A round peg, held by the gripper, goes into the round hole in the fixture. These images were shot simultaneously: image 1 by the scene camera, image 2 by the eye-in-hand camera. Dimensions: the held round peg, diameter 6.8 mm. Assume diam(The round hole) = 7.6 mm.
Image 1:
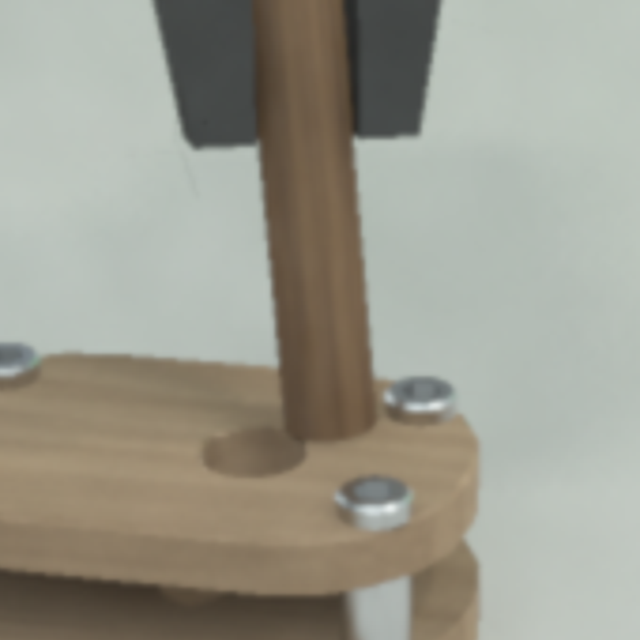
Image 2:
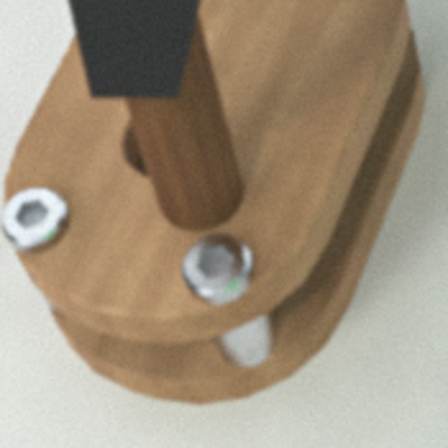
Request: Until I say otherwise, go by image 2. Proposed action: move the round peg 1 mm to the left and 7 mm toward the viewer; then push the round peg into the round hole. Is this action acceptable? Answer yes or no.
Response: No. That move goes the wrong way. Swing the round peg's top 4° to the left and 2° toward the viewer, pivoting on its tip. Shift the round peg 1 mm to the left and 7 mm away from the viewer. Then push it straight in.
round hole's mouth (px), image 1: (253, 452)
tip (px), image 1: (330, 422)
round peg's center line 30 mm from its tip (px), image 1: (295, 28)
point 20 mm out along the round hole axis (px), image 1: (244, 195)
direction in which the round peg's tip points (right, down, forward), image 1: [0.09, 0.91, 0.40]
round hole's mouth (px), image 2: (169, 137)
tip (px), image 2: (200, 195)
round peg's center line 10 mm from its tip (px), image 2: (178, 116)
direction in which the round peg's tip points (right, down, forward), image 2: [0.19, 0.65, 0.74]
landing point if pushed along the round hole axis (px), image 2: (202, 197)
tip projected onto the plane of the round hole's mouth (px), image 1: (331, 427)
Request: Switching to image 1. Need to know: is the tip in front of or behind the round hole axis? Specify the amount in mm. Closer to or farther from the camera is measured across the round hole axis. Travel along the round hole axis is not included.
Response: behind, 4 mm
